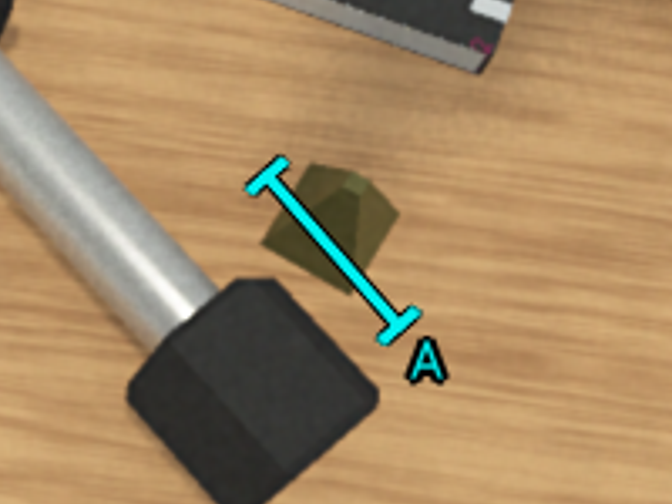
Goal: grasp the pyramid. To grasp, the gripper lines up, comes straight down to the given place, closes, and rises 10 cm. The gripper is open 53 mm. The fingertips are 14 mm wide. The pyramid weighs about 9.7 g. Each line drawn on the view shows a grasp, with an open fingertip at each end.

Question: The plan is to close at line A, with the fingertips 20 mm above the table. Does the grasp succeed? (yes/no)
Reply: no
